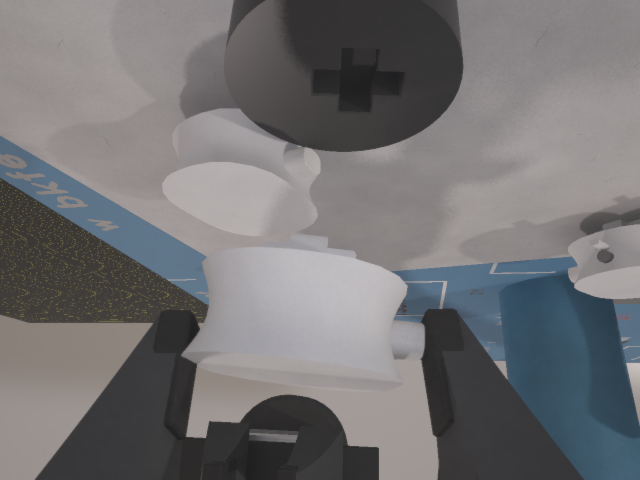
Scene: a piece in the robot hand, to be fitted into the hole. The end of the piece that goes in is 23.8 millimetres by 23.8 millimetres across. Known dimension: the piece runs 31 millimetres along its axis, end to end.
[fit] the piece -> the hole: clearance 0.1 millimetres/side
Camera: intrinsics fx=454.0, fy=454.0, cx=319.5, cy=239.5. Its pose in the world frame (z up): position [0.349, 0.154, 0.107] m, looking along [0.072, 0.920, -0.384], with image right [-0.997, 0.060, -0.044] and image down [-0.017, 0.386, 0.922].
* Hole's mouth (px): [357, 84]
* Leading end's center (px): [309, 251]
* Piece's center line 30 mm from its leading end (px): [294, 369]
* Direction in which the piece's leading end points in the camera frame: [0.11, -0.92, 0.38]
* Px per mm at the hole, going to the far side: 2.6
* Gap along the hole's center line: 43.1 mm
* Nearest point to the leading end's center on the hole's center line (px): [354, 231]
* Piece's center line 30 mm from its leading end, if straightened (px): [303, 370]
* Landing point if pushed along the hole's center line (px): [317, 117]
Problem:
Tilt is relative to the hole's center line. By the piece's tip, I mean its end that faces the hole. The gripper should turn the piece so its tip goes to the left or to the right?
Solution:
So the tip goes to the left.
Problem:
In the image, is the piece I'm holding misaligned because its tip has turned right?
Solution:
Yes
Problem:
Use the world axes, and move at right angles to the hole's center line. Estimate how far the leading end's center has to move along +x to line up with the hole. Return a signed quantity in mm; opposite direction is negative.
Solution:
-11.6
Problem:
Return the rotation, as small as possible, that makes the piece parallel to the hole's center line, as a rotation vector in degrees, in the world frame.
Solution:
[0, -4, 0]
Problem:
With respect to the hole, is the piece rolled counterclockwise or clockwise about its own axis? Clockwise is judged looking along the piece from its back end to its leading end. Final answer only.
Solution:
Clockwise
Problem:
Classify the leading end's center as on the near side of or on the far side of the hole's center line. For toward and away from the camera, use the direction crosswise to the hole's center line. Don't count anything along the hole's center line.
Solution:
Far side
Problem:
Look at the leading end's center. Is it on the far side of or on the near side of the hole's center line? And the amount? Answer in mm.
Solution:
Far side, 14.4 mm
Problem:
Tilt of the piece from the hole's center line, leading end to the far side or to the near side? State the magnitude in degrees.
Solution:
Far side, 0.1°
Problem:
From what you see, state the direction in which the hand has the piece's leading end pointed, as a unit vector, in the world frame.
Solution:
[-0.07, 0.00, -1.00]
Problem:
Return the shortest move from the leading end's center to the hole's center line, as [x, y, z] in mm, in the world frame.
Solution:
[-11.6, -13.8, 0.0]
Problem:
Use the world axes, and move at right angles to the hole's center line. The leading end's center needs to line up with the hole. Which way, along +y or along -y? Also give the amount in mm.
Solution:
-y, 13.8 mm
